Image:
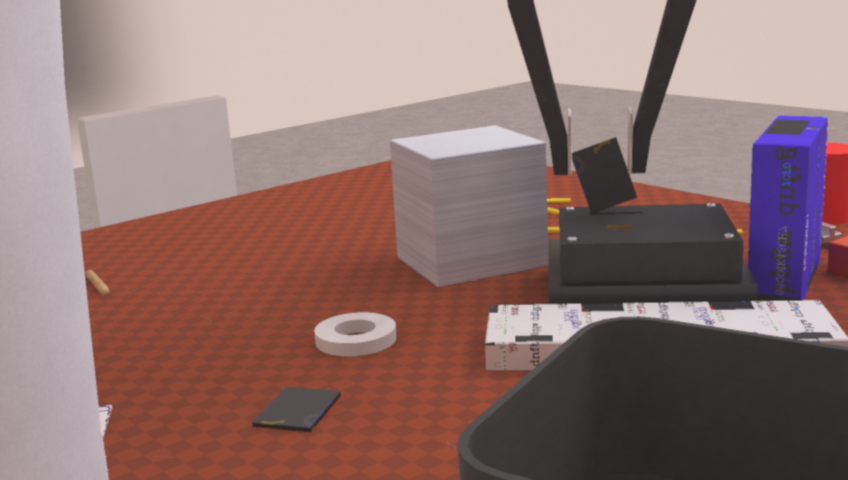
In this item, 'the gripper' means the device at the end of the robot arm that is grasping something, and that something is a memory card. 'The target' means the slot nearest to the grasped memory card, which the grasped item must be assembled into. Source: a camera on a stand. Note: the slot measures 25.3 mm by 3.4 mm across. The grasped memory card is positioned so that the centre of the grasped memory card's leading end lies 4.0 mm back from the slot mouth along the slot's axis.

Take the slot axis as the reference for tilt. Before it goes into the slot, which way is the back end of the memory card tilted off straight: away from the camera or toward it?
The back end is tilted 6° away from the camera.
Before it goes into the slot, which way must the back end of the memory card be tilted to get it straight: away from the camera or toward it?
The back end must be tilted 6° toward the camera.
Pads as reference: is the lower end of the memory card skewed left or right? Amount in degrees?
Right, 19°
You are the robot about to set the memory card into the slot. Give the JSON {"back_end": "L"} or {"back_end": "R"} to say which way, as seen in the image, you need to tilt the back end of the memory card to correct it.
{"back_end": "R"}
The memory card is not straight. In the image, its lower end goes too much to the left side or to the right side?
right
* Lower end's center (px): (614, 205)
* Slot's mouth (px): (616, 212)
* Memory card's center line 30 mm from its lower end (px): (594, 148)
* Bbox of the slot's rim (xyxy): [590, 211, 642, 214]
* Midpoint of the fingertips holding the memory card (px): (599, 170)
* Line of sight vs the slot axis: 74°
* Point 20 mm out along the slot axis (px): (616, 173)
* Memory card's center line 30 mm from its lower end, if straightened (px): (614, 146)
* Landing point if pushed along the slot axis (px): (614, 213)
